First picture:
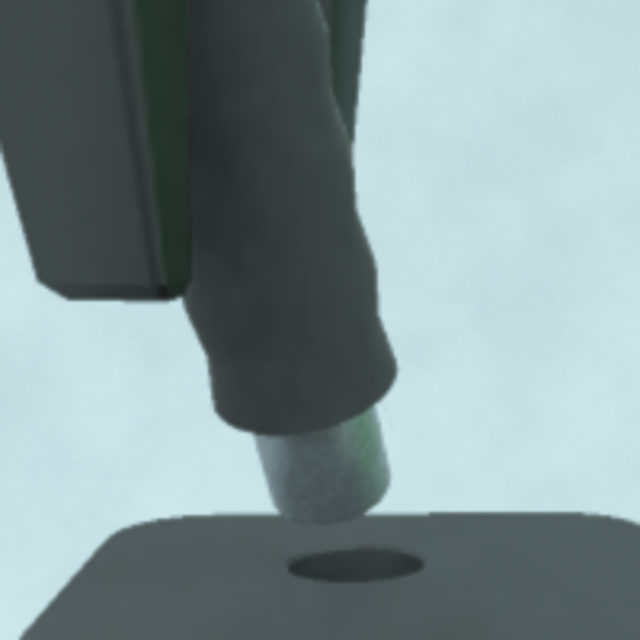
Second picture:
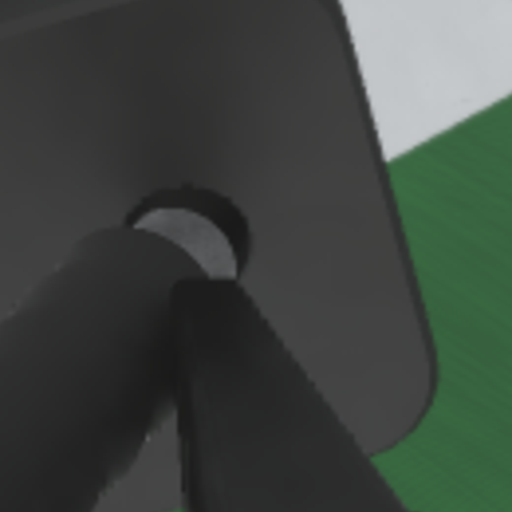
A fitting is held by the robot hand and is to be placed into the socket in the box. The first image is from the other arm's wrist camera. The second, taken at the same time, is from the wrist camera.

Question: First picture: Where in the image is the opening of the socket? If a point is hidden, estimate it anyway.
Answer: (356, 562)
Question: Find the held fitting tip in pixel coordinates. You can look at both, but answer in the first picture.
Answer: (332, 490)
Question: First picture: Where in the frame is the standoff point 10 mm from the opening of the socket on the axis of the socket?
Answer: (350, 430)
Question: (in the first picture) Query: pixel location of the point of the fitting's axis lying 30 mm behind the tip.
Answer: (232, 95)
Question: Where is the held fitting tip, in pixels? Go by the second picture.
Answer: (182, 261)
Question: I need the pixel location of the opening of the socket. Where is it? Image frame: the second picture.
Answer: (185, 247)
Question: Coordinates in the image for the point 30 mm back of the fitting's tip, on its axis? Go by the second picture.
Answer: (15, 446)
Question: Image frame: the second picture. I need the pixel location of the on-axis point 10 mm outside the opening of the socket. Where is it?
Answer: (190, 305)
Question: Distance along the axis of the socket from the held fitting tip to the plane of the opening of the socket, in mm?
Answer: 5.6 mm
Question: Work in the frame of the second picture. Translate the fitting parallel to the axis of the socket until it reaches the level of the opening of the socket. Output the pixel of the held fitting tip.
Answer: (179, 230)
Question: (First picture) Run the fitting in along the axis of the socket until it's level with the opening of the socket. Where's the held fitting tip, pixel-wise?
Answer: (335, 563)
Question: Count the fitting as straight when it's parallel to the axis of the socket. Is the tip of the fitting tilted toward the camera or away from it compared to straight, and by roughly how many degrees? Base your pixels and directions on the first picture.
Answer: Away from the camera, 21°
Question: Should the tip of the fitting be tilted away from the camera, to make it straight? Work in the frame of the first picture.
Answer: No
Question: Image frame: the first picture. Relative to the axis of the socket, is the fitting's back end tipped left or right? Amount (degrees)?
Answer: Left, 10°
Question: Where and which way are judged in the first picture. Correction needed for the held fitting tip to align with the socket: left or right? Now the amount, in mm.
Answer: Right, 1.6 mm
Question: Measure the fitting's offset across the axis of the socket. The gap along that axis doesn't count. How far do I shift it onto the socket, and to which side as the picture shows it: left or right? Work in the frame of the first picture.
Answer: 1.6 mm to the right
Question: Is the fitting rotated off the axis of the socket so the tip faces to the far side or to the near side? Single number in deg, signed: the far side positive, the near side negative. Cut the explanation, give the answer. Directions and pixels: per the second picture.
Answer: +3
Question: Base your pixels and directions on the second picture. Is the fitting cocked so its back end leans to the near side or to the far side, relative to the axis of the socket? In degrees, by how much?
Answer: Near side, 3°
